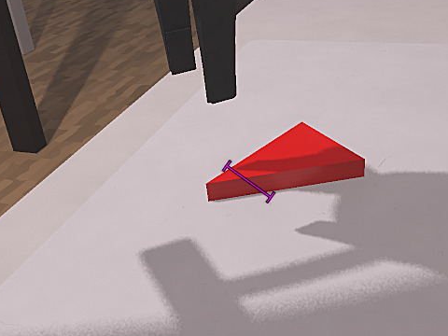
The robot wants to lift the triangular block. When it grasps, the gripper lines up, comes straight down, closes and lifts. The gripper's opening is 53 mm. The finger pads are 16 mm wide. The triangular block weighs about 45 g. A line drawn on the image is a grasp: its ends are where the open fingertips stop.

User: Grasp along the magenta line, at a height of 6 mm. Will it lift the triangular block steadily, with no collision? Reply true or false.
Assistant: true
